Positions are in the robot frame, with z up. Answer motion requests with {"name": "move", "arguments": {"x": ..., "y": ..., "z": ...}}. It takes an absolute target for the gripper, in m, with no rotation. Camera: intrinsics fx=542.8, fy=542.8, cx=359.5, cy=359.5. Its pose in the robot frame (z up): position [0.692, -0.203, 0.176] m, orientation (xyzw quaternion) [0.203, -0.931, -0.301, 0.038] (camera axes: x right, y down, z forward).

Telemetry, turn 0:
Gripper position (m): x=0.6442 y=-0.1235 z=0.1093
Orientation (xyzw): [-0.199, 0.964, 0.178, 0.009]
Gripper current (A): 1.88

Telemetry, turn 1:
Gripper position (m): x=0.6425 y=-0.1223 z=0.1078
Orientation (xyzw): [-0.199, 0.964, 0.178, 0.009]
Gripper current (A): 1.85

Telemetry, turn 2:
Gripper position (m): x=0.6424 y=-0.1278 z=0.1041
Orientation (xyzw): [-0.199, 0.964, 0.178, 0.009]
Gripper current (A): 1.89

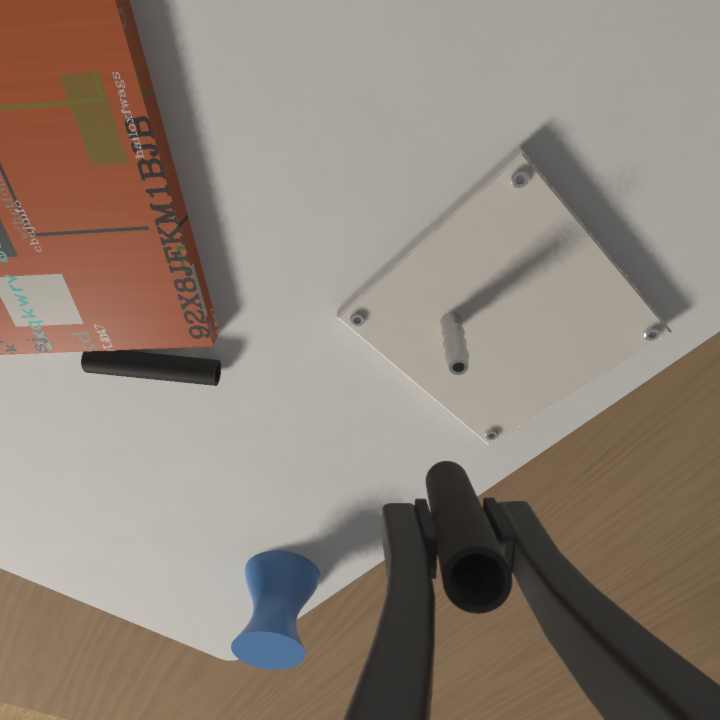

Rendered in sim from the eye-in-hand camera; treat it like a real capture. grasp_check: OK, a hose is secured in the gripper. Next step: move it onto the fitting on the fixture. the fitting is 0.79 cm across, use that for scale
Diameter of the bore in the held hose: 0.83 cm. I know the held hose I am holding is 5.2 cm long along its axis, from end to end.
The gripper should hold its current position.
{"name": "move", "arguments": {"x": 0.6424, "y": -0.1278, "z": 0.1041}}
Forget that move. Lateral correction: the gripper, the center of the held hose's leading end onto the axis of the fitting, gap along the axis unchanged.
{"name": "move", "arguments": {"x": 0.6354, "y": -0.1307, "z": 0.1041}}
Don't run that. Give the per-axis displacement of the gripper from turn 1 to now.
x=-0.0001 y=-0.0055 z=-0.0037
